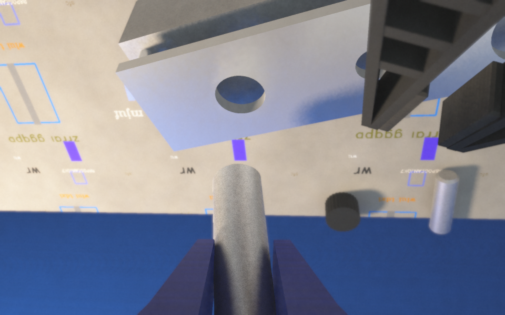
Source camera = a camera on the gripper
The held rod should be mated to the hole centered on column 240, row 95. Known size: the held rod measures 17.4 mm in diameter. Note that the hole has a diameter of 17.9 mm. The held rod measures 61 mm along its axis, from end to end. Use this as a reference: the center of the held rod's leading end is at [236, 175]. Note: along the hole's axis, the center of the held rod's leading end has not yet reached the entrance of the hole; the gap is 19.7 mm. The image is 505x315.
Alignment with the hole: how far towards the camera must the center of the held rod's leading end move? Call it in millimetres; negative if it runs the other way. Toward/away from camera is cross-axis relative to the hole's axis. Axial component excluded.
21
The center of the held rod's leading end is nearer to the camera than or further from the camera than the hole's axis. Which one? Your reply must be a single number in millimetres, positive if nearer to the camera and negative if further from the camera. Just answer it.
-21
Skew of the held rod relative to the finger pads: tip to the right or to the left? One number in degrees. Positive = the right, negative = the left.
-4.0
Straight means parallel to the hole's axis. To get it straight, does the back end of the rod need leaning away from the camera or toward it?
Away from the camera
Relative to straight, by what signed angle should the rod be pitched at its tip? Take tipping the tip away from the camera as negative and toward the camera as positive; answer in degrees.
+3.4°
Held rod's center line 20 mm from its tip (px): [239, 222]
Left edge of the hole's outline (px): [214, 93]
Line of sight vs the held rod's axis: 50.6°
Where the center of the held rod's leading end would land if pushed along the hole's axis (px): [239, 135]
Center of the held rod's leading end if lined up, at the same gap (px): [237, 136]
